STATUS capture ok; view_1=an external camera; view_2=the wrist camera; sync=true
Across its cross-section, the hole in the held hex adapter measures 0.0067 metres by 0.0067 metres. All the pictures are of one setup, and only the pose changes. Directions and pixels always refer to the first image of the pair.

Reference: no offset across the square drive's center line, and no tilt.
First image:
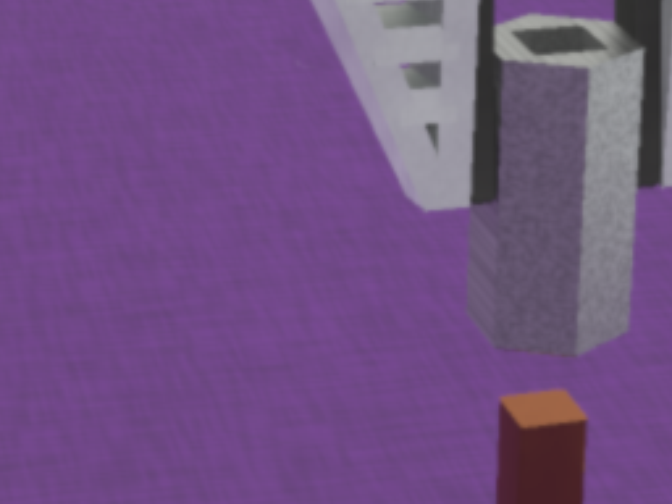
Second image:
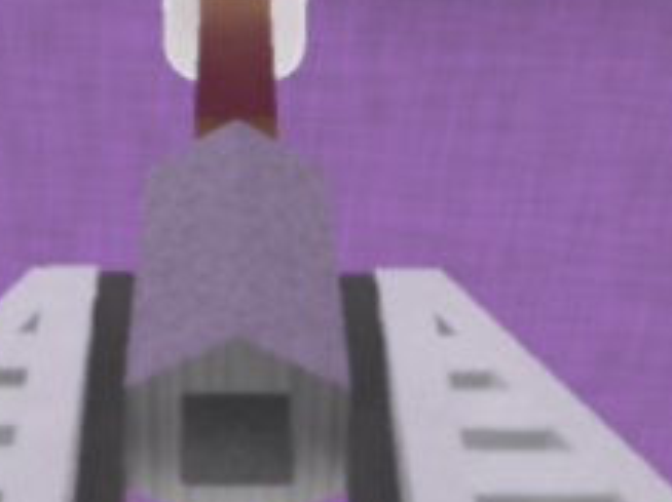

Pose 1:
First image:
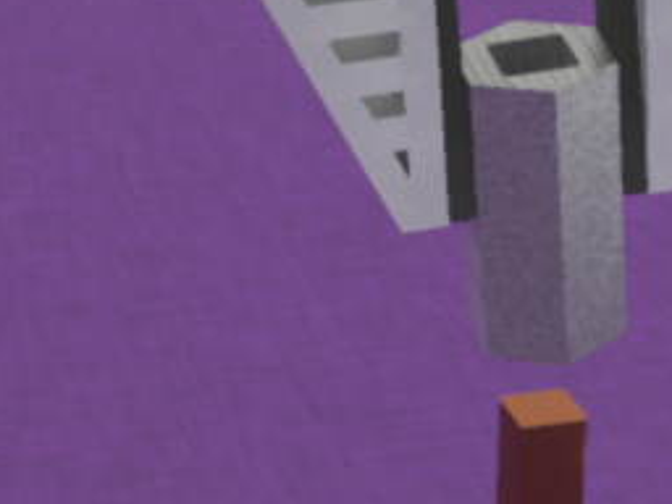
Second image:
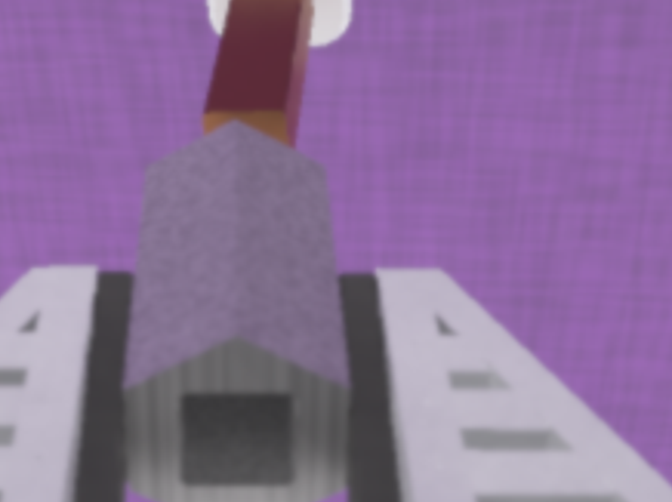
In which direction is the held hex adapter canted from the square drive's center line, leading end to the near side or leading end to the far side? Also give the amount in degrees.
Far side, 7°

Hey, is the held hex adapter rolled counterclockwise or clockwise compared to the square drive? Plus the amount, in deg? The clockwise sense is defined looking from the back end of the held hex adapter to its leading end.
Clockwise, 5°
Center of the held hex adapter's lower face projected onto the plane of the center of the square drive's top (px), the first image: (543, 408)
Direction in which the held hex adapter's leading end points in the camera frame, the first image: [0.05, 0.89, 0.46]

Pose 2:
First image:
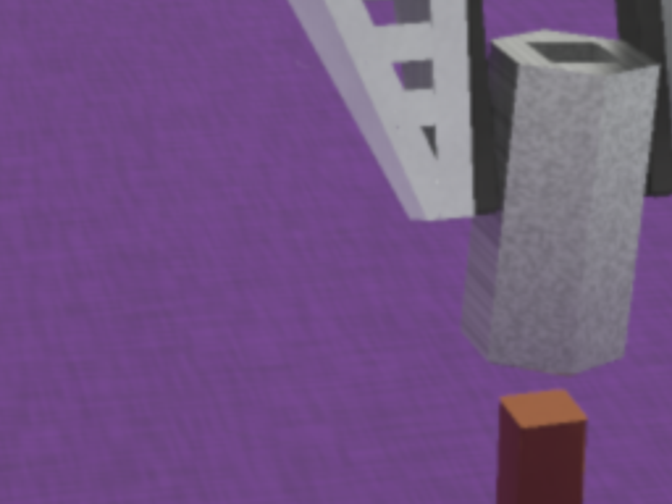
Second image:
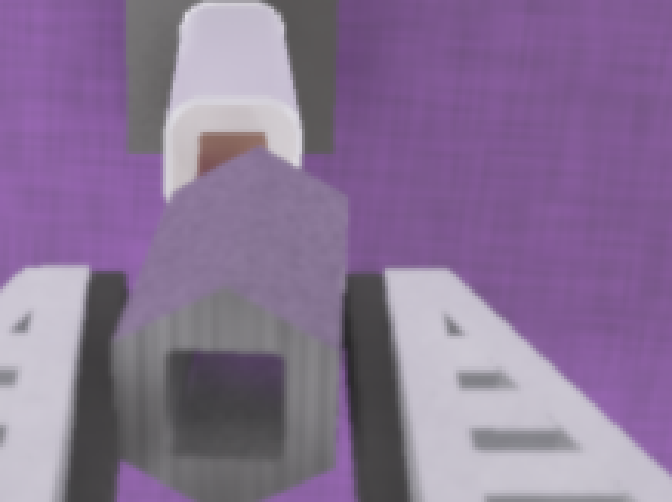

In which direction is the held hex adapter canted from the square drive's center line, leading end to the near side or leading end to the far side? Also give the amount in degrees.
Near side, 5°

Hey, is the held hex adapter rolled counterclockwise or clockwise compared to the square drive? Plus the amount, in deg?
0°
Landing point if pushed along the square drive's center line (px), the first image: (537, 427)
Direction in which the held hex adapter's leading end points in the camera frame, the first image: [-0.10, 0.96, 0.28]
